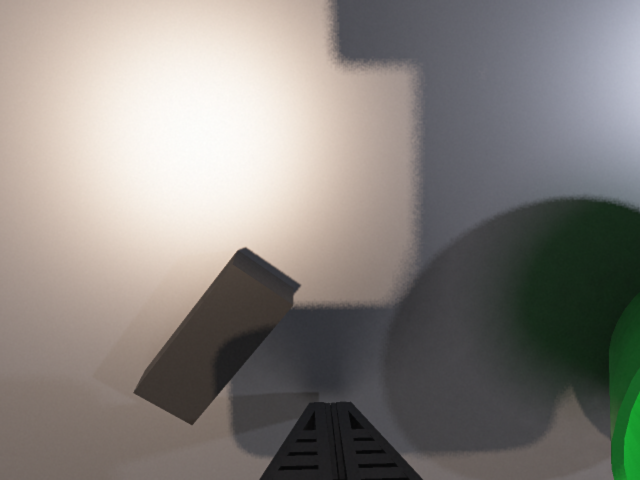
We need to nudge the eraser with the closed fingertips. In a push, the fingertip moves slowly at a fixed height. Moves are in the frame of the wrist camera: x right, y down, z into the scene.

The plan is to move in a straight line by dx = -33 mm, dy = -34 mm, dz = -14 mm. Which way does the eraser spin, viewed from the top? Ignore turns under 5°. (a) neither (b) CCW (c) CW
b
